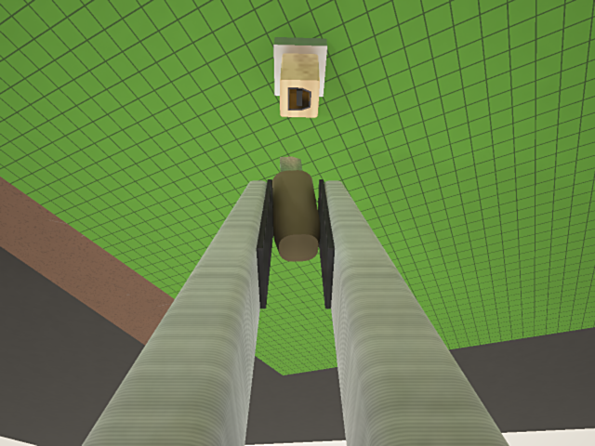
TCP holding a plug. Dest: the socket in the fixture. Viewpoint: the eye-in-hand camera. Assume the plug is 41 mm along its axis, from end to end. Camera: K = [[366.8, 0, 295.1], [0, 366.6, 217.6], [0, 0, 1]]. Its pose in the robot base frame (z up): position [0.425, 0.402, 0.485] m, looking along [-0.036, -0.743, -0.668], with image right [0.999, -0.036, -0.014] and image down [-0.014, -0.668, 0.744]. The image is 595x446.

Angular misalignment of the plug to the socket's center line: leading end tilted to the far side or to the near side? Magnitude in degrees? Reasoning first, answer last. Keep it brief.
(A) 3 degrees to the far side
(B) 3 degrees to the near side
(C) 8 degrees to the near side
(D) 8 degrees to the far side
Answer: If it were straight, the plug would be seen about 40° from end-on
It's seen about 32° from end-on
Its rear end leans 40 - 32 = 8° to the near side, so its leading end points to the far side
So: D

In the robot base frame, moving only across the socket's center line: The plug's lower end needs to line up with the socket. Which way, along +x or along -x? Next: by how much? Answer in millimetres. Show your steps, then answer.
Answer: Move right ≈ 2.6 mm, along [1.00, -0.06, 0.00]
Move to the far side ≈ -8.9 mm, along [-0.06, -1.00, 0.00]
x: 2.6 × 1.0 + -8.9 × -0.06 = 3.1 mm
So: +x, 3.1 mm

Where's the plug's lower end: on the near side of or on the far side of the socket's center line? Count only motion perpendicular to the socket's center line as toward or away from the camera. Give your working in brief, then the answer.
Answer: Leading end at (290, 166), socket at (299, 99)
Gap along the axis ≈ 29.2 mm
Pushed straight in, it lands at (292, 119)
Its miss has a component of 20.1 px to the far side
Scale that way ≈ 2.26 px/mm
Offset = 20.1 / 2.26 = 8.9 mm
So: far side

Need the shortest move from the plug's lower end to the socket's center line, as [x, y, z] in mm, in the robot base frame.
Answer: [3.2, 8.7, 0.0]

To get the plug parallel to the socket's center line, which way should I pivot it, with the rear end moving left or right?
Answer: left

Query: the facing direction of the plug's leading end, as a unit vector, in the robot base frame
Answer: [-0.08, -0.14, -0.99]

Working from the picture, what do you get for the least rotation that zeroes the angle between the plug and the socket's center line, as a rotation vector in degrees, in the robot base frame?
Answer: [8, -5, 0]
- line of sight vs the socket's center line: 30 degrees
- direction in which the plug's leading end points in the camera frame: [-0.06, -0.64, 0.77]
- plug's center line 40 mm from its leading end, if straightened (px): (287, 260)
